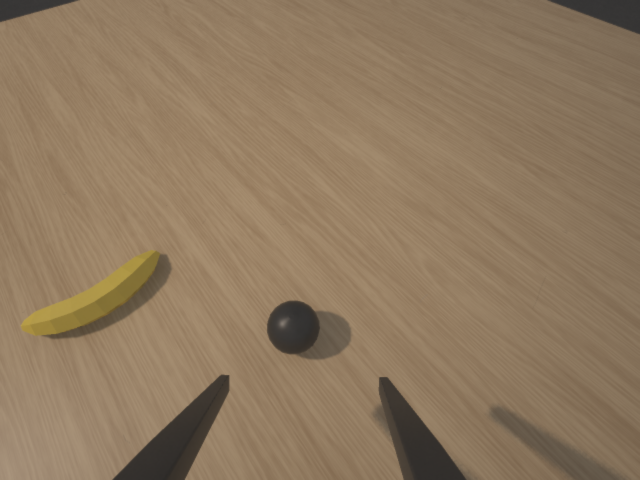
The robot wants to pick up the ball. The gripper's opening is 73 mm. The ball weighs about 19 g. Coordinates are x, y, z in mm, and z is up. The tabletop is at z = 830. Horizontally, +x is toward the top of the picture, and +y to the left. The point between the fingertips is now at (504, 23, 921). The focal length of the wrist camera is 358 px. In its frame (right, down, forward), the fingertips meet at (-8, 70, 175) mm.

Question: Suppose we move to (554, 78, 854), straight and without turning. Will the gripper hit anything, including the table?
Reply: Yes

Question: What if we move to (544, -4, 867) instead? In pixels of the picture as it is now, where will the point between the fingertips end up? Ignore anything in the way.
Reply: (348, 339)

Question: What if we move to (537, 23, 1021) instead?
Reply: (294, 194)

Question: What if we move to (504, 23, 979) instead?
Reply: (297, 343)

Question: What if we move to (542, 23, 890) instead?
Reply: (307, 331)

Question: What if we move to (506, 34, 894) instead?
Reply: (286, 389)

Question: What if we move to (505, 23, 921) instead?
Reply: (304, 379)

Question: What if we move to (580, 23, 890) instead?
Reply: (308, 277)

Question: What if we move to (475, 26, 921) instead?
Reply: (295, 450)
